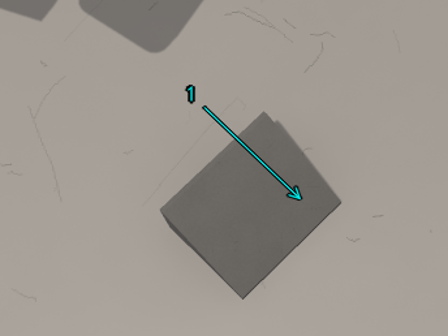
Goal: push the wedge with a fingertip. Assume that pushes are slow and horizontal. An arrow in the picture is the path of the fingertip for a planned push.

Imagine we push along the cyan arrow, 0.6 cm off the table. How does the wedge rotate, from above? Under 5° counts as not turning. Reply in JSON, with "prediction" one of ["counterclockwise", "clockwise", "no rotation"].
{"prediction": "clockwise"}
